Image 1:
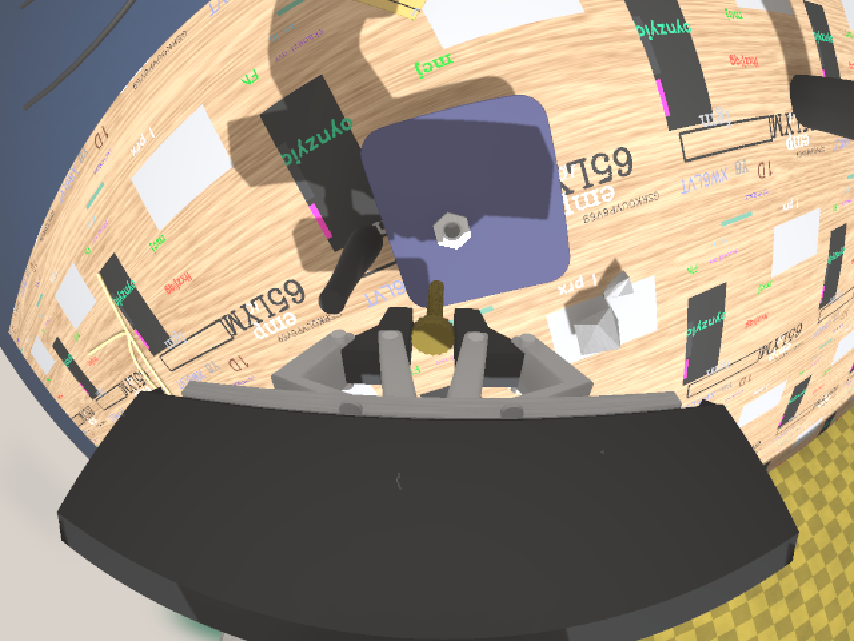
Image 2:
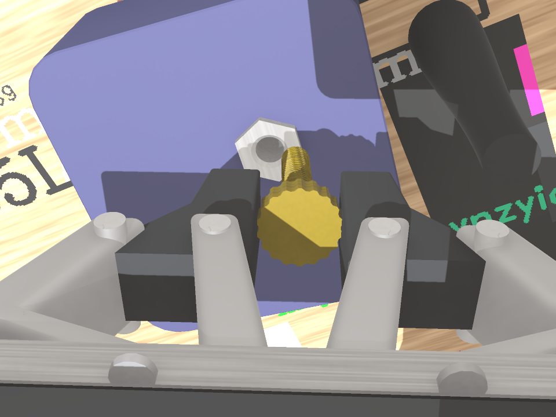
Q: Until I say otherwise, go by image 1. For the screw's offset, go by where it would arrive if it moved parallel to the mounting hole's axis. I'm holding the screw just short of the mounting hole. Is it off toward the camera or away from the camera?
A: It's off away from the camera.
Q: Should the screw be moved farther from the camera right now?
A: No
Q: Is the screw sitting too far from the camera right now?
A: Yes
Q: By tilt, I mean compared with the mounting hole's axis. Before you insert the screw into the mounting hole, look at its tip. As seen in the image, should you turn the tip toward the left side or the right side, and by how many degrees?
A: The left side, 3 degrees
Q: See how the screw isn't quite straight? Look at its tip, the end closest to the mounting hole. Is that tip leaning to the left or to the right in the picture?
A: Right
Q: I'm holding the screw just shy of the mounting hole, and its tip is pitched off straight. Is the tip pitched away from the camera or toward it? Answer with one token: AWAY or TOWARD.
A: TOWARD
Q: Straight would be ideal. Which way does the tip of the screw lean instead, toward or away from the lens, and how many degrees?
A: Toward the lens, 7°
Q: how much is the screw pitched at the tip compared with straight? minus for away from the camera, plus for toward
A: +7°
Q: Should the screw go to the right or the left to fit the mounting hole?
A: It should go to the right.
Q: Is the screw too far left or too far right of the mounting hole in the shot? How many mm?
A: Left, 8.1 mm
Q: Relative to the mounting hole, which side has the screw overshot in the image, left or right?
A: Left
